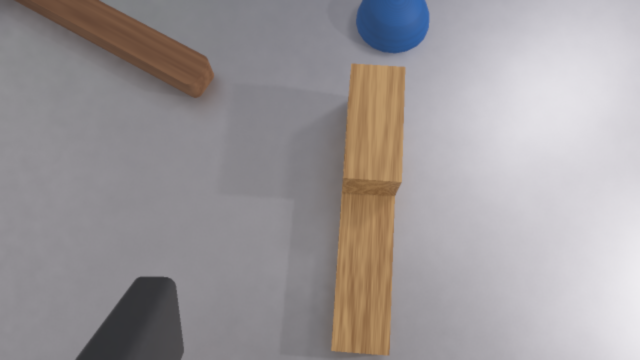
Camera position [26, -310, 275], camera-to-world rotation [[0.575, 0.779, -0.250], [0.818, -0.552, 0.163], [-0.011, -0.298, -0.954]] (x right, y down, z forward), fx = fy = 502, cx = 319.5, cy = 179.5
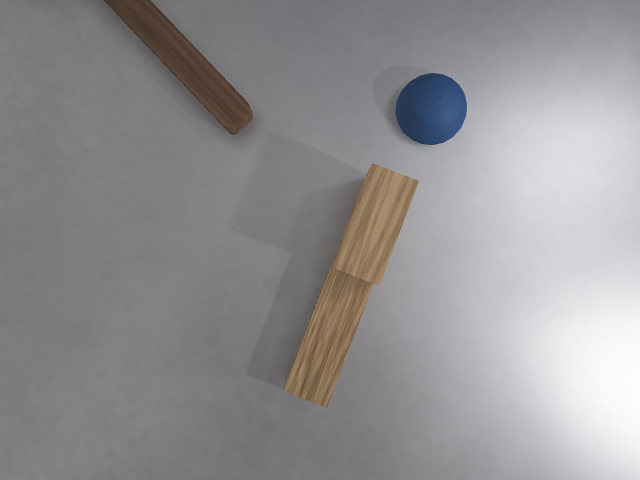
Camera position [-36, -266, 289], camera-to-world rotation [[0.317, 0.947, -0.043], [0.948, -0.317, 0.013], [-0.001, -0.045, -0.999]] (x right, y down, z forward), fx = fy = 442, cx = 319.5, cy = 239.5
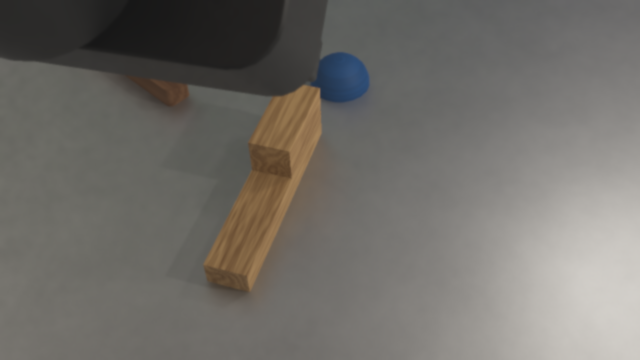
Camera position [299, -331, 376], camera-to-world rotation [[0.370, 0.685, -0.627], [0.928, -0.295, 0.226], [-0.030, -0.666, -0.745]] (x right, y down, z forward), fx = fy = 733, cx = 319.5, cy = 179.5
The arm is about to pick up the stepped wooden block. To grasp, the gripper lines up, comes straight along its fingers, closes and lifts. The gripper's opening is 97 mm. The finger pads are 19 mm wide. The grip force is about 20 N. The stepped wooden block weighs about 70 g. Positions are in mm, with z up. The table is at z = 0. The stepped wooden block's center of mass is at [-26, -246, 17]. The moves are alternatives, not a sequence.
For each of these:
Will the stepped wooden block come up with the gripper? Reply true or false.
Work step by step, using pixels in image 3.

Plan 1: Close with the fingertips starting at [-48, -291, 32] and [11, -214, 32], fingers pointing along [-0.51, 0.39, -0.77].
Open fingertips: [198, 149] and [340, 175]
Their height above the table: 32 mm
Way in: clear.
The fingers overlap it by 7 mm from their tips.
Width at the pads: 27 mm
Once gripped, the pads press on it head-on.
Weight: about 70 g
Center of mass: [275, 166]
The pads can hold that.
Answer: true

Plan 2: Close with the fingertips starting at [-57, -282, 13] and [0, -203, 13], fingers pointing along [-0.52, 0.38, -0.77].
Open fingertips: [211, 155] and [349, 179]
Their height above the table: 13 mm
Way in: clear.
The fingers overlap it by 29 mm from their tips.
Width at the pads: 28 mm
Once gripped, the pads press on it head-on.
Weight: about 70 g
Center of mass: [275, 166]
The pads can hold that.
Answer: true

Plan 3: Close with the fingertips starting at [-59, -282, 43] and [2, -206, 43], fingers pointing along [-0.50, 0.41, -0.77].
Open fingertips: [204, 122] and [345, 151]
Their height above the table: 43 mm
Way in: clear.
The fingers overlap it by 7 mm from their tips.
Width at the pads: 27 mm
Once gripped, the pads press on it head-on.
Weight: about 70 g
Center of mass: [275, 166]
The pads can hold that.
Answer: true

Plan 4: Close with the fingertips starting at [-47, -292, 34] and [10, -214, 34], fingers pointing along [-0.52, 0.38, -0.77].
Open fingertips: [196, 147] and [340, 171]
Their height above the table: 34 mm
Way in: clear.
The fingers overlap it by 5 mm from their tips.
Width at the pads: 27 mm
Once gripped, the pads press on it head-on.
Weight: about 70 g
Center of mass: [275, 166]
The pads can hold that.
Answer: true

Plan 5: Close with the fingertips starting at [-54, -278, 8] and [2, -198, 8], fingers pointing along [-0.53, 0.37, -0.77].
Open fingertips: [219, 162] and [357, 183]
Their height above the table: 8 mm
Way in: clear.
The fingers overlap it by 30 mm from their tips.
Width at the pads: 28 mm
Once gripped, the pads press on it head-on.
Weight: about 70 g
Center of mass: [275, 166]
The pads can hold that.
Answer: true

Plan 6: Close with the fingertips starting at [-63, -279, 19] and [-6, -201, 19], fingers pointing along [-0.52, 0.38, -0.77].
Open fingertips: [211, 142] and [348, 165]
Their height above the table: 19 mm
Way in: clear.
The fingers overlap it by 30 mm from their tips.
Width at the pads: 28 mm
Once gripped, the pads press on it head-on.
Weight: about 70 g
Center of mass: [275, 166]
The pads can hold that.
Answer: true
